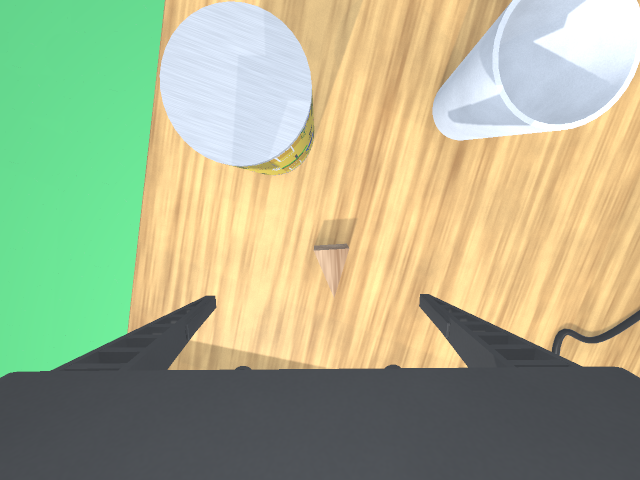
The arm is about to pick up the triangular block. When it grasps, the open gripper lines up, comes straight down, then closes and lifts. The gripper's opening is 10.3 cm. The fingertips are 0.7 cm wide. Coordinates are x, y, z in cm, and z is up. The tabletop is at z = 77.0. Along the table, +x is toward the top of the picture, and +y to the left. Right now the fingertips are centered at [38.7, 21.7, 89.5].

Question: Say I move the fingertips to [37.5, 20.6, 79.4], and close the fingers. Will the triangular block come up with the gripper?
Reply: No.

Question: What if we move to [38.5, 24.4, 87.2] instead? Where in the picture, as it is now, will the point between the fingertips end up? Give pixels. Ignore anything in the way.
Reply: [272, 288]

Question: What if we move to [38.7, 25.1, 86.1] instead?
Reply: [263, 279]

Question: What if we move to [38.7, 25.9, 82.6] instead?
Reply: [262, 264]

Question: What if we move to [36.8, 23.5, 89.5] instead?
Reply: [282, 336]
